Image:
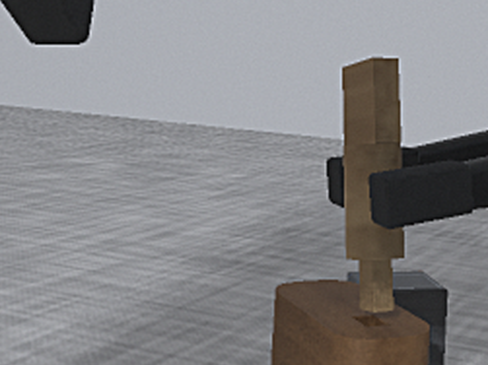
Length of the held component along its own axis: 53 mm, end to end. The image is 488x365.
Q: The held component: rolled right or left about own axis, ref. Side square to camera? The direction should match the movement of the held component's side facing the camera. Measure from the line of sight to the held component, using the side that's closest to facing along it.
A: Right
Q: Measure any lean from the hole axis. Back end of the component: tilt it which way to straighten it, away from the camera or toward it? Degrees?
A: Toward the camera, 9°
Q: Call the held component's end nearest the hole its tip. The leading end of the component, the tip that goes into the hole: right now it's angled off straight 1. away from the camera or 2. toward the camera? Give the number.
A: 2
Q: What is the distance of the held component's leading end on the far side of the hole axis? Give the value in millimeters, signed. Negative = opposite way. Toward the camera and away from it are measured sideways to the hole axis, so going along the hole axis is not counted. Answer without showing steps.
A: -2
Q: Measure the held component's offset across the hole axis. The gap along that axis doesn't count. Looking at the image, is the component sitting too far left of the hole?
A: No
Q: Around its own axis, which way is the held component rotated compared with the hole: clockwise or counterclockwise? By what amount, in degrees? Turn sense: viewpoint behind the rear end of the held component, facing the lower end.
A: Can't tell exactly from this view: probably between 27 degrees clockwise and 3 degrees counterclockwise. I'd look again from closer, or from another side.
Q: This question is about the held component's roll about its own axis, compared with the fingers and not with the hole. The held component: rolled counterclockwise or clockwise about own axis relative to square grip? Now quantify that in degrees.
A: Unclear from this view: probably between 23 degrees clockwise and 7 degrees counterclockwise. A closer look or another angle would help.
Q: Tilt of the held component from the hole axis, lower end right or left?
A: Right
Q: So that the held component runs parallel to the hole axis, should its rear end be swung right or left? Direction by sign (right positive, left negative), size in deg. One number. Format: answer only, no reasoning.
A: 5
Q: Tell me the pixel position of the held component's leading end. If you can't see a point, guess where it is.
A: [376, 309]
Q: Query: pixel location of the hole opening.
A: [370, 320]
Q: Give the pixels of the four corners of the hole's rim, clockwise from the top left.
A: [352, 316], [373, 315], [388, 324], [367, 326]
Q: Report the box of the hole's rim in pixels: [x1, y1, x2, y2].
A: [352, 315, 388, 326]
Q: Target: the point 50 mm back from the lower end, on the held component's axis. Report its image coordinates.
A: [369, 75]
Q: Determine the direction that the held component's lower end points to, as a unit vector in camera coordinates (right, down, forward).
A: [0.03, 0.98, -0.19]
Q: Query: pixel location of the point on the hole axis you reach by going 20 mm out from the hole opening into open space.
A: [375, 226]
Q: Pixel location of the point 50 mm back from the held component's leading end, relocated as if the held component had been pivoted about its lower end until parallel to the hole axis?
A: [389, 73]
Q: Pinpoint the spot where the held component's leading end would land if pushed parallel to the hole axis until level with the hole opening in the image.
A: [375, 324]
